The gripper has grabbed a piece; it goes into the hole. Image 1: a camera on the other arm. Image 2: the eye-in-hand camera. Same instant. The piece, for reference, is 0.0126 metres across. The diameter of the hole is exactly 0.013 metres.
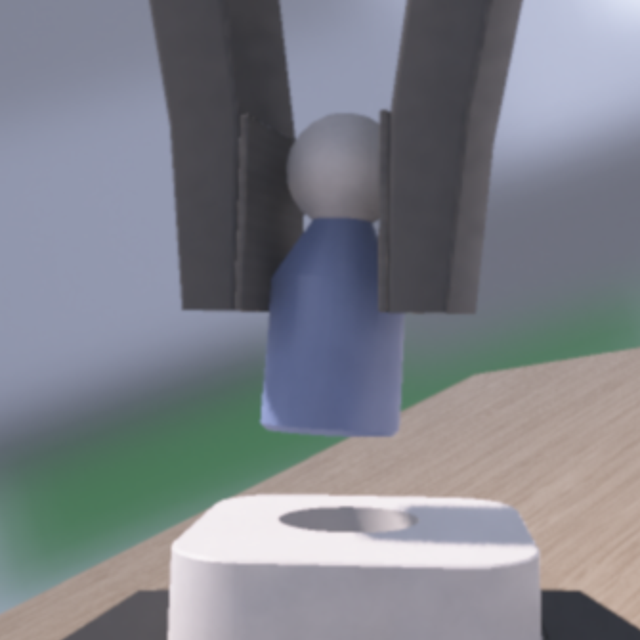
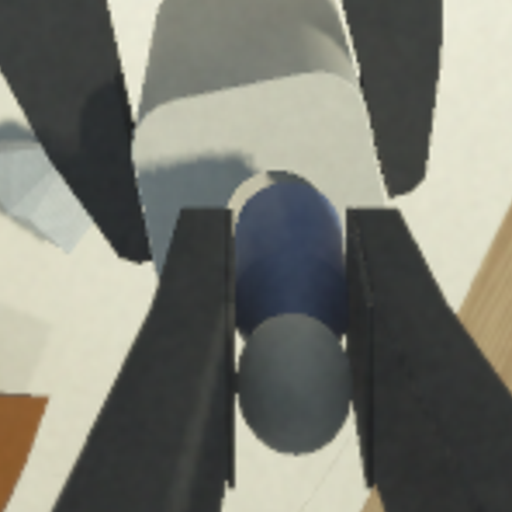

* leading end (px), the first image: [330, 431]
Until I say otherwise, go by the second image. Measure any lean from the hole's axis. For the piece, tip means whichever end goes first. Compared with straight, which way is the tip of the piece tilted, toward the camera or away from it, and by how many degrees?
Toward the camera, 3°
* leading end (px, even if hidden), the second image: [288, 231]
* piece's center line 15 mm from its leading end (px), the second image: [291, 318]
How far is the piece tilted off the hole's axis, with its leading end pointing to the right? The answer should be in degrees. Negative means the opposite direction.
2
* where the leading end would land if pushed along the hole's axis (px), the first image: [328, 524]
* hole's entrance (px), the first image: [348, 518]
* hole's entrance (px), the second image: [277, 222]
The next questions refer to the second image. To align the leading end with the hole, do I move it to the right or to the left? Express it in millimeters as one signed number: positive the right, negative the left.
-1
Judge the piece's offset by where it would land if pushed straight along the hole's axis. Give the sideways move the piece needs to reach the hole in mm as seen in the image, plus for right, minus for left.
-1 mm
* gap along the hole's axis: 8 mm
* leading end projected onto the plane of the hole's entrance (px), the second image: [285, 197]
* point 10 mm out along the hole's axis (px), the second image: [280, 268]
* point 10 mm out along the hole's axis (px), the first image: [349, 406]
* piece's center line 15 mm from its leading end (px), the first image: [339, 266]
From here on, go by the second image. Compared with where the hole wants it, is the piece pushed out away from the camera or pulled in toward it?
Pulled in
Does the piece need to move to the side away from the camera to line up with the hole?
Yes
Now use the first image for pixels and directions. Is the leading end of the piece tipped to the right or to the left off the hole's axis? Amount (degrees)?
left, 3 degrees
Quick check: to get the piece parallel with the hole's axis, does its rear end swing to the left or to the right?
left
